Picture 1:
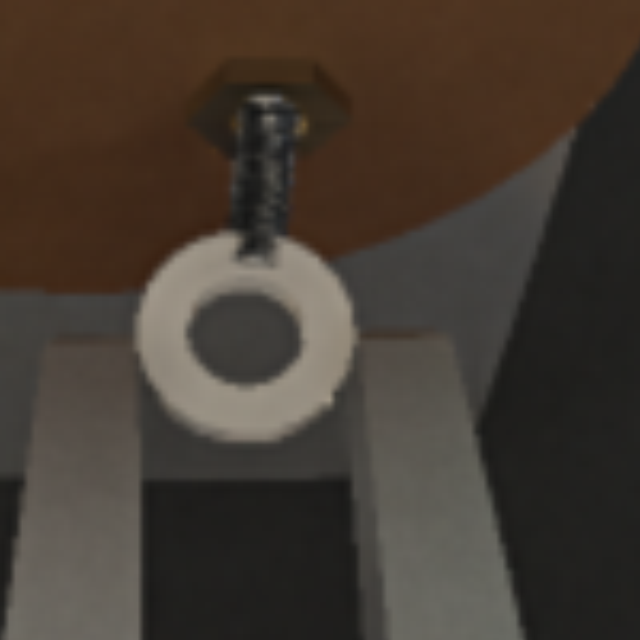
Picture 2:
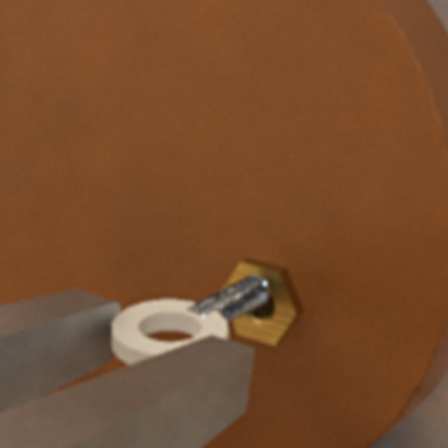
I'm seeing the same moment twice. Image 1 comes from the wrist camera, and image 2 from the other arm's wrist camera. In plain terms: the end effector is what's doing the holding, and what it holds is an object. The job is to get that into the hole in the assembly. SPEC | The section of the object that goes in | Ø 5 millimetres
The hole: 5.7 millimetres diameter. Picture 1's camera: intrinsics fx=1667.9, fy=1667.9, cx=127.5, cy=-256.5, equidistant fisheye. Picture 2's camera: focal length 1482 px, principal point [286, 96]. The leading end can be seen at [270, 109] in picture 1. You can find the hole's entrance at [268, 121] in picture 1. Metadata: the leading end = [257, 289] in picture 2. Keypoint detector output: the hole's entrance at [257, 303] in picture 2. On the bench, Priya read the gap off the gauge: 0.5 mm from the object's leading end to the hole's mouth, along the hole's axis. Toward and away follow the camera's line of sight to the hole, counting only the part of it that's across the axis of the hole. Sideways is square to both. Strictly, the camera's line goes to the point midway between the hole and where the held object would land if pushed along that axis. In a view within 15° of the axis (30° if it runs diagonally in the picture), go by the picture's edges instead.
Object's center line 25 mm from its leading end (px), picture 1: [238, 396]
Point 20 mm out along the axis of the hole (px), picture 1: [272, 337]
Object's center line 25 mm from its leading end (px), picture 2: [146, 348]
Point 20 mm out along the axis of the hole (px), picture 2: [183, 345]
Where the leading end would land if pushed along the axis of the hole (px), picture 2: [259, 288]
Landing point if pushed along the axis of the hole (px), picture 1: [270, 105]

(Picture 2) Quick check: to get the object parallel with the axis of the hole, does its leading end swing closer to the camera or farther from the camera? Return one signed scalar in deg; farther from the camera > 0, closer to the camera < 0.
8

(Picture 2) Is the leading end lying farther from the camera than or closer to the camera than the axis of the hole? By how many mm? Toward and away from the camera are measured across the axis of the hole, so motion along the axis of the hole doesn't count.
Closer, 1.6 mm

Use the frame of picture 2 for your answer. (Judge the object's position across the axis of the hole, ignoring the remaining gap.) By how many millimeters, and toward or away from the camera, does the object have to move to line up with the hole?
1.6 mm away from the camera.

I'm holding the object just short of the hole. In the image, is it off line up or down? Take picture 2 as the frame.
up

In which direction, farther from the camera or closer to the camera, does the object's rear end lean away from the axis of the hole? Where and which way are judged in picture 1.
Farther

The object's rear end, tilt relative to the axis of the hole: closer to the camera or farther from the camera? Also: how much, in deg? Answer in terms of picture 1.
Farther, 4°
